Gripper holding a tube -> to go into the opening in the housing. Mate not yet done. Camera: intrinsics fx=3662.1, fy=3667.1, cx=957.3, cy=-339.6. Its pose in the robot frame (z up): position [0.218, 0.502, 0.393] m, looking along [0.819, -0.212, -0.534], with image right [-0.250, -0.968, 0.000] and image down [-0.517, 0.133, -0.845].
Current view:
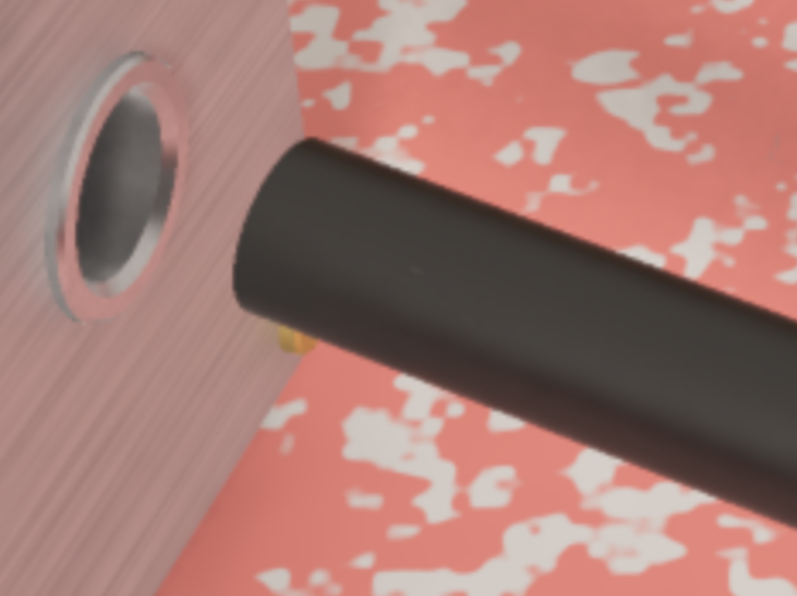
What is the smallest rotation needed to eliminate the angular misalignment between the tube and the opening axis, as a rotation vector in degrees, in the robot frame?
[-5, 3, 8]
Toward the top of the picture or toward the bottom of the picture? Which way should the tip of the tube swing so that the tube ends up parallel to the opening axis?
Down
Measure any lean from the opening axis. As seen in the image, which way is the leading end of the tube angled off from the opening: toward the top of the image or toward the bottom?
top
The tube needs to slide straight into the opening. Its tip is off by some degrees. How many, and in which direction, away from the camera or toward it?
1.8 degrees, away from the camera.
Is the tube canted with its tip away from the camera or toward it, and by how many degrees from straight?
Tip away from the camera, 1.8°
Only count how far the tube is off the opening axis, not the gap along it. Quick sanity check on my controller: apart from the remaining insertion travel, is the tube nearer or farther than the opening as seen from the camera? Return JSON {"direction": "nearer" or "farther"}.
{"direction": "nearer"}
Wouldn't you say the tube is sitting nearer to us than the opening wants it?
Yes
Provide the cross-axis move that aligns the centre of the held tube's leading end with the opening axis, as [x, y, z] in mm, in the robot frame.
[1.5, -0.9, -1.3]
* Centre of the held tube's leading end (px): (283, 224)
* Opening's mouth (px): (128, 189)
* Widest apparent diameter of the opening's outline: 195 px
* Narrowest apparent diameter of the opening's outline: 80 px
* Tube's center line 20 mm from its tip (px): (538, 323)
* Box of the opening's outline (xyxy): [82, 94, 172, 285]
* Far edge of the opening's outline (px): (167, 197)
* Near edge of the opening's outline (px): (87, 181)
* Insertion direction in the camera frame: [-0.96, -0.15, 0.23]
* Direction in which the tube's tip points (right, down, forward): [-0.91, -0.29, 0.29]
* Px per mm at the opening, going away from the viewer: 6.0
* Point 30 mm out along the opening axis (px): (526, 268)
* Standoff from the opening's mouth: 12.8 mm
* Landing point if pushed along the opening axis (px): (114, 191)
